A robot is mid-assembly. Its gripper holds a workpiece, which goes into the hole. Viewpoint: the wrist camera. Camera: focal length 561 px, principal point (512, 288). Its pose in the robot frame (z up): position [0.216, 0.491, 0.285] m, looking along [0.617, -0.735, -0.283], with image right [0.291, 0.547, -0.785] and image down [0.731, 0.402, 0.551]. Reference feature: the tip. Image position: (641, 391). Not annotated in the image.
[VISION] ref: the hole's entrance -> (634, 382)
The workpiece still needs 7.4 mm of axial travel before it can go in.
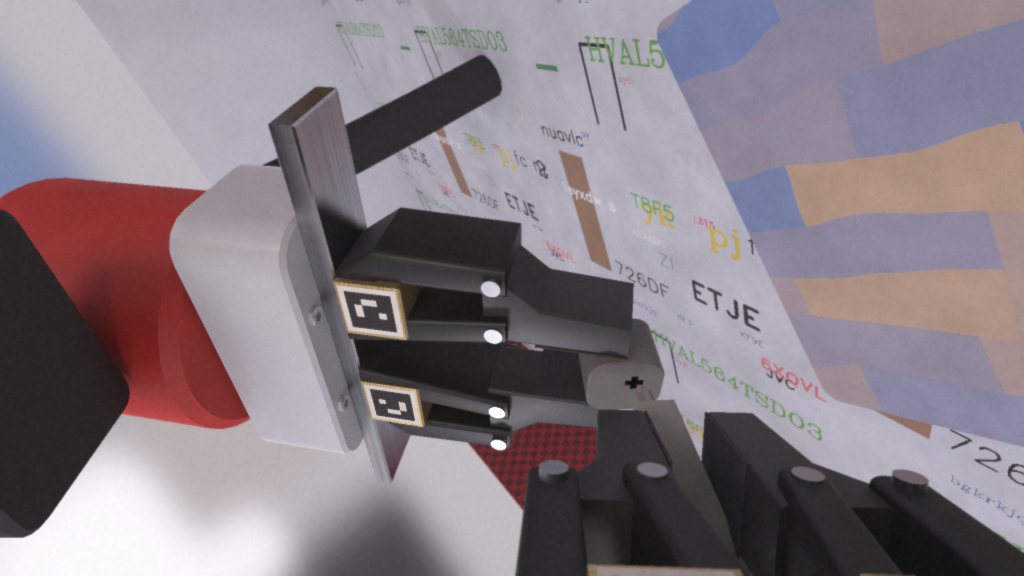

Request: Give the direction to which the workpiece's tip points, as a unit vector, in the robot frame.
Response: [-0.02, -0.88, -0.47]
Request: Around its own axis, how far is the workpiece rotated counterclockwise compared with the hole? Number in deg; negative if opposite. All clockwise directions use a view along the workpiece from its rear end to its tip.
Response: -6
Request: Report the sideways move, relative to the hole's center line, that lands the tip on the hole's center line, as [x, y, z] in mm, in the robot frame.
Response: [5.3, -0.6, 1.0]
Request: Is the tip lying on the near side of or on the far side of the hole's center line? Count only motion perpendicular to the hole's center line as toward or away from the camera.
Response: near side
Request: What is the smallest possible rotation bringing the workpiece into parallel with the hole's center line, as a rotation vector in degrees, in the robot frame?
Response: [5, -1, 1]
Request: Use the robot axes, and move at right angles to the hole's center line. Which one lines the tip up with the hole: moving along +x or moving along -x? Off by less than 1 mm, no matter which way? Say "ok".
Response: +x
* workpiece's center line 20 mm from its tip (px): (670, 465)
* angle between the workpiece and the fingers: 31°
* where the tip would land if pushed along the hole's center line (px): (635, 368)
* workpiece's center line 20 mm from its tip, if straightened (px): (662, 466)
